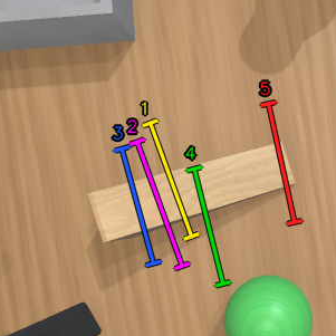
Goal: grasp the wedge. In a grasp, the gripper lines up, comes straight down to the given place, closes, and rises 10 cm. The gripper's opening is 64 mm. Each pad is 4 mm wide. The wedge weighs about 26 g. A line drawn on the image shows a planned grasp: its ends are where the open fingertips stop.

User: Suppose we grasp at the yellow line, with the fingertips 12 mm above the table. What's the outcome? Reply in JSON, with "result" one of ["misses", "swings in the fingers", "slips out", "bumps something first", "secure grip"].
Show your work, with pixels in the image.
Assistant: Open fingertips: (150, 123) and (191, 236)
Way in: clear.
The fingers overlap it by 11 mm from their tips.
Width at the pads: 23 mm
Once gripped, the pads press on it head-on.
Weight: about 26 g
Center of mass: (178, 197), 1 mm horizontally from the middle of where it's gripped
The pads can hold that.
Answer: {"result": "secure grip"}
